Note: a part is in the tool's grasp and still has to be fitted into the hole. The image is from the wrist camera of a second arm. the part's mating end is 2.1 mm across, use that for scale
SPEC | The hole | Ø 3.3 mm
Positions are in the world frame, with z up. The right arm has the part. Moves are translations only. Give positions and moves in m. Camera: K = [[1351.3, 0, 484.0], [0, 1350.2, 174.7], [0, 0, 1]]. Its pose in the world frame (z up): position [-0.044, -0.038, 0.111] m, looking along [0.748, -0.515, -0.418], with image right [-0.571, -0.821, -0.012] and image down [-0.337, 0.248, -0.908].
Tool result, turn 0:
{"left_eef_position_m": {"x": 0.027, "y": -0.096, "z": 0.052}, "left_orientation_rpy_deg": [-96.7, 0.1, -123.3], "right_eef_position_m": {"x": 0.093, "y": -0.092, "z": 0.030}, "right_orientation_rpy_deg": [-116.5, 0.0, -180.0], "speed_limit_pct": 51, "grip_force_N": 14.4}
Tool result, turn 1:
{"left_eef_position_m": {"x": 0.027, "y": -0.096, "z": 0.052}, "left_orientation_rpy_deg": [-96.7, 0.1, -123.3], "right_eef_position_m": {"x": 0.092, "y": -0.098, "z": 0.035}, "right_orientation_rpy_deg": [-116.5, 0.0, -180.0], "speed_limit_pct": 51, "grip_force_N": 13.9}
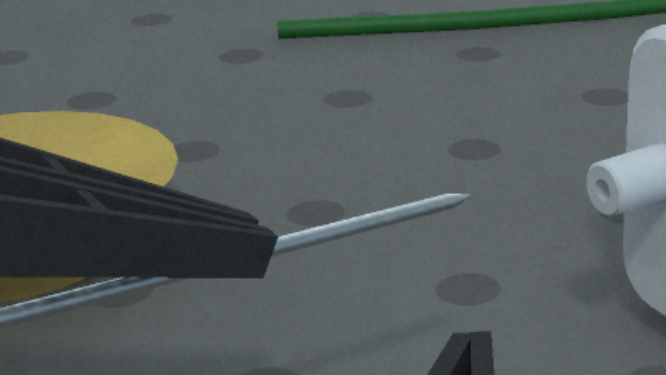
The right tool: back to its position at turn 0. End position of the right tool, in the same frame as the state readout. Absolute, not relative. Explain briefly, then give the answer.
Now at {"x": 0.092, "y": -0.098, "z": 0.035}
Move by {"x": 0.001, "y": 0.006, "z": -0.005}
x: 0.092 + 0.001 = 0.093
y: -0.098 + 0.006 = -0.092
z: 0.035 - 0.005 = 0.030
So: {"x": 0.093, "y": -0.092, "z": 0.030}
